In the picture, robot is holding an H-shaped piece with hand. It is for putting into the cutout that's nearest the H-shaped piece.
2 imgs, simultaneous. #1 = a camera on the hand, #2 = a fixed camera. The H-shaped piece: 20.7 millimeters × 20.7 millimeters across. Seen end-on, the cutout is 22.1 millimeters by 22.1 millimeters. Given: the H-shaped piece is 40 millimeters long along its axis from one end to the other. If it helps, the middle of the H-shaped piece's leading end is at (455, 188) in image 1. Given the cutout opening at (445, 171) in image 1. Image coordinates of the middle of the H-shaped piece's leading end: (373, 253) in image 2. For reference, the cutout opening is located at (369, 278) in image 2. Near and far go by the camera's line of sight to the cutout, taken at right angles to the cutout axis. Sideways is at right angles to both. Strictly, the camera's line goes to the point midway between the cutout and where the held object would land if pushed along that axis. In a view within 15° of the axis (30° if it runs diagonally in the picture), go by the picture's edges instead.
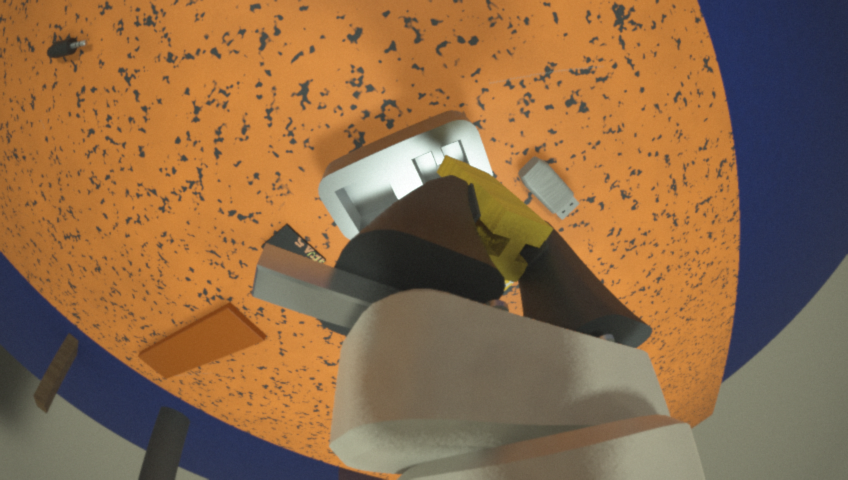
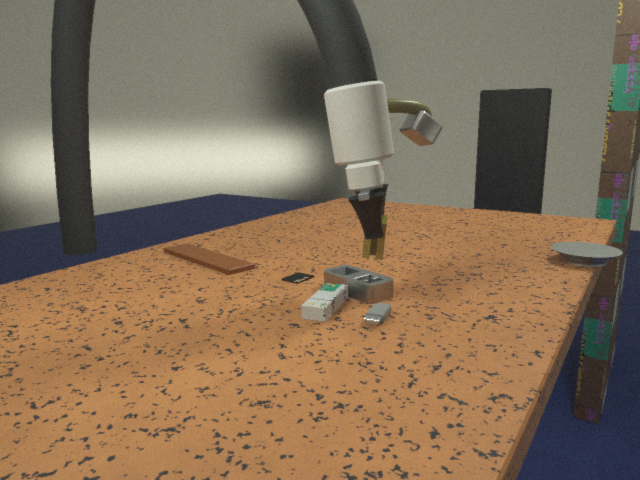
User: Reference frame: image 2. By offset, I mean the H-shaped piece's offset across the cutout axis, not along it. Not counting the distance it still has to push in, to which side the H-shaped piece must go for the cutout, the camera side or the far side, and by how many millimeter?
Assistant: To the camera side, 1.8 mm.
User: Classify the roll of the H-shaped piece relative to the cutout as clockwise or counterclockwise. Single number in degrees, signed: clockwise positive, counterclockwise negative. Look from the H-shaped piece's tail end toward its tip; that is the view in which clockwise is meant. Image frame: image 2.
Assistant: -40
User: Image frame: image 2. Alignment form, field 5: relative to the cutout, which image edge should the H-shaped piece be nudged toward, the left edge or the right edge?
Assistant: Left edge
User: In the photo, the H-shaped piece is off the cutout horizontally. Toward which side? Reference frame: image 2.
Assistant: The right side
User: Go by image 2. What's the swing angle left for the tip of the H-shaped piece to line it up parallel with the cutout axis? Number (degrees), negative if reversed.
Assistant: -4
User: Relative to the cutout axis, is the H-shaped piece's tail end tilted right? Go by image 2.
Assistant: Yes
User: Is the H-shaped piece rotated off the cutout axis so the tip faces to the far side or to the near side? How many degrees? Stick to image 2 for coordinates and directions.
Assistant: 14° to the far side
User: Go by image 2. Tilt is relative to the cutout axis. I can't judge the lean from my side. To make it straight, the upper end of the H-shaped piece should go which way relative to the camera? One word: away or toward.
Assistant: away
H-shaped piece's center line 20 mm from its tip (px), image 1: (480, 214)
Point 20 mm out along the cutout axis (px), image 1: (452, 191)
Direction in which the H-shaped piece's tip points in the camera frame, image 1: [-0.34, -0.55, 0.76]
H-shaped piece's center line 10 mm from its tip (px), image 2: (374, 245)
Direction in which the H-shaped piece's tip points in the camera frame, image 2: [-0.04, 0.89, 0.46]
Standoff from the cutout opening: 25.9 mm
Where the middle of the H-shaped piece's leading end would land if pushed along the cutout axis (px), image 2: (372, 278)
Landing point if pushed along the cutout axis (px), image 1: (444, 162)
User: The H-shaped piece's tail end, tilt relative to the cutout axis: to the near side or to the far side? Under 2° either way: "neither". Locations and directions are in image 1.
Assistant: Far side
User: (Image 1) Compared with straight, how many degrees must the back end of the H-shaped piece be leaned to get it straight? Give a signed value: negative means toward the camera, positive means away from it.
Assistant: -7°
